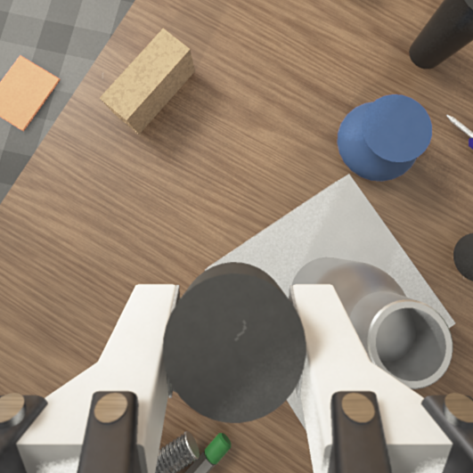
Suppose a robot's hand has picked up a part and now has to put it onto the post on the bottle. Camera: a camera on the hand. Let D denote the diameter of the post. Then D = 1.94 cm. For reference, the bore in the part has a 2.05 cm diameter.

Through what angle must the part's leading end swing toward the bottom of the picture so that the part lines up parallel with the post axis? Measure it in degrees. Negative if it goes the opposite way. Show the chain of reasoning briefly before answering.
Leading end at (234, 317)
20 mm back along its center line: (234, 344)
If it were straight, that would be at (234, 339)
The difference has a component of 5.2 px toward the bottom of the picture
At about 6.08 px/mm, that's 5.2 / 6.08 = 0.9 mm
Its rear end leans asin(0.9 / 20) = 3° that way, so its leading end points toward the top of the picture
So: 3

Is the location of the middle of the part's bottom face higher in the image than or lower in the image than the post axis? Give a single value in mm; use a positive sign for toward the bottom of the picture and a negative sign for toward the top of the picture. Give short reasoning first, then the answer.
Leading end at (234, 317), post at (410, 344)
Gap along the axis ≈ 1.7 mm
Pushed straight on, it lands at (234, 315)
Its miss has a component of 28.4 px toward the top of the picture
Scale that way ≈ 4.61 px/mm
Offset = 28.4 / 4.61 = 6.2 mm
So: -6.2

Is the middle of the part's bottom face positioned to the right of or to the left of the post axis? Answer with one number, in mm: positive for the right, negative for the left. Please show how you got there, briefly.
Leading end at (234, 317), post at (410, 344)
Gap along the axis ≈ 1.7 mm
Pushed straight on, it lands at (234, 315)
Its miss has a component of 175.6 px to the left
Scale that way ≈ 4.41 px/mm
Offset = 175.6 / 4.41 = 39.8 mm
So: -39.8
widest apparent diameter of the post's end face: 91 px
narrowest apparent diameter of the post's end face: 84 px
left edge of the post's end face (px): (368, 344)
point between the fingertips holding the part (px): (234, 308)
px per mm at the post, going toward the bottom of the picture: 4.7
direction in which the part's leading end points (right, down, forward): [0.00, 0.11, 0.99]
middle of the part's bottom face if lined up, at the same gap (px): (414, 346)
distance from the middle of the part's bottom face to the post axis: 40.3 mm
